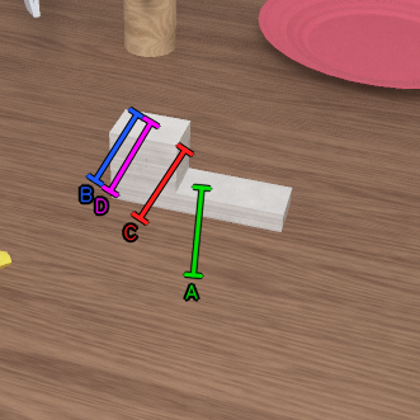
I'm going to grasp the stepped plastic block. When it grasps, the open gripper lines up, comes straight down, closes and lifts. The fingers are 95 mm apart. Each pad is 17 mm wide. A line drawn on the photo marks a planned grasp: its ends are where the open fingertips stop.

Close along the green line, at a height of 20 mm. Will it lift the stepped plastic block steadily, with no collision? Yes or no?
No
